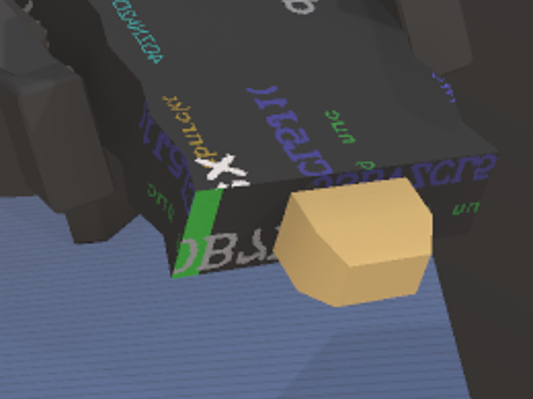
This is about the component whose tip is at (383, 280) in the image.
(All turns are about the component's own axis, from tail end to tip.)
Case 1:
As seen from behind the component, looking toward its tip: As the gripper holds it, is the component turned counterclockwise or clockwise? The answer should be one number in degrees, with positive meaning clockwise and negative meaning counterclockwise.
-18
